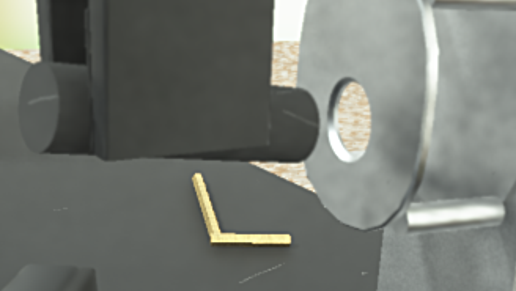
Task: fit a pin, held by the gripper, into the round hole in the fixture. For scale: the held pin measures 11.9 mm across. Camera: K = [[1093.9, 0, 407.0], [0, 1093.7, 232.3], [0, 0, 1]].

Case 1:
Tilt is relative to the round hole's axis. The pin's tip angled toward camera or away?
away

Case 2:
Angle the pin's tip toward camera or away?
toward

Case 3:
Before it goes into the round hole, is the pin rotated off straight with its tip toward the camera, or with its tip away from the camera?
It's rotated with its tip away from the camera.

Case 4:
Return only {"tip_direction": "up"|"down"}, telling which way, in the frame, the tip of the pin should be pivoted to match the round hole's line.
{"tip_direction": "up"}

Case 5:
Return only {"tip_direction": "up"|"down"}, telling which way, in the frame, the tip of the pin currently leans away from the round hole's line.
{"tip_direction": "down"}

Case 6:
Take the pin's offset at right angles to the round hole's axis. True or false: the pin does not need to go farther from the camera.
False

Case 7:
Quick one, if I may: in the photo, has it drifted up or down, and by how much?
Down, 1 mm
